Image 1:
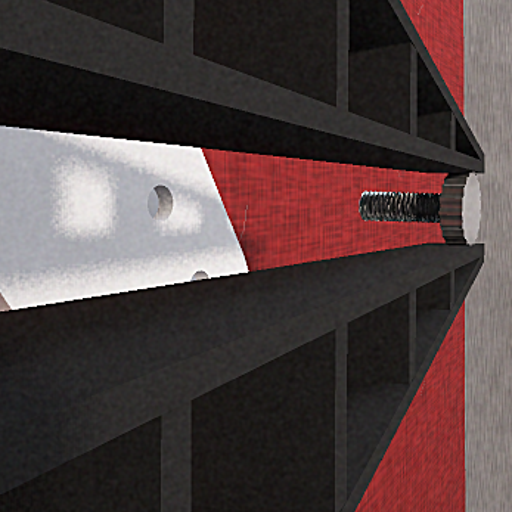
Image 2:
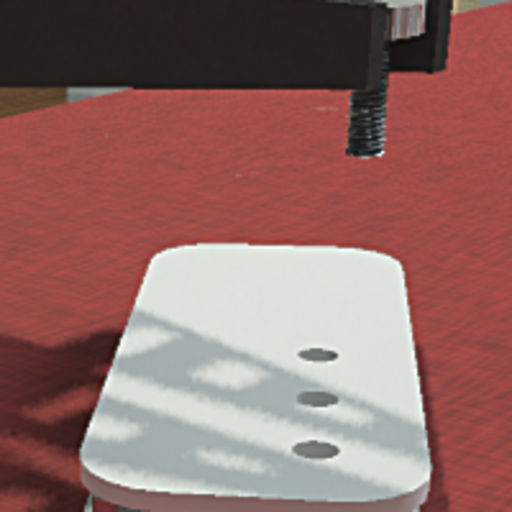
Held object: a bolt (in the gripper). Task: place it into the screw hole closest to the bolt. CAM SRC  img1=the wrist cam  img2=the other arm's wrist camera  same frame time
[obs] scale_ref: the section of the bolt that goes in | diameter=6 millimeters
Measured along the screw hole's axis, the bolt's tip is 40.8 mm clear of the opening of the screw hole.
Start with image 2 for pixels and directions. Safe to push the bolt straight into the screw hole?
Not yet. Move the bolt 0.4 cm left and 0.3 cm to the far side. Then guide it straight in.
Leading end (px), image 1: (364, 205)
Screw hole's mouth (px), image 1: (160, 203)
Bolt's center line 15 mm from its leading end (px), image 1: (437, 207)
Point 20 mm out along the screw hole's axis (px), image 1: (252, 203)
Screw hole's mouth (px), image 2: (317, 398)
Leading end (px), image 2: (364, 154)
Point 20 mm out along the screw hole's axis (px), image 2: (325, 281)
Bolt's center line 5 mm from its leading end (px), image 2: (366, 120)
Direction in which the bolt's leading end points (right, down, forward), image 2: [0.04, 0.89, 0.46]
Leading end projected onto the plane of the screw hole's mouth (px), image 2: (343, 407)
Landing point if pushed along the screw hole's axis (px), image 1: (178, 204)

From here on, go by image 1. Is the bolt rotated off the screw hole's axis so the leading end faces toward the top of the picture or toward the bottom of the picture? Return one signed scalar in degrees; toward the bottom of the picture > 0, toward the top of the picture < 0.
-1
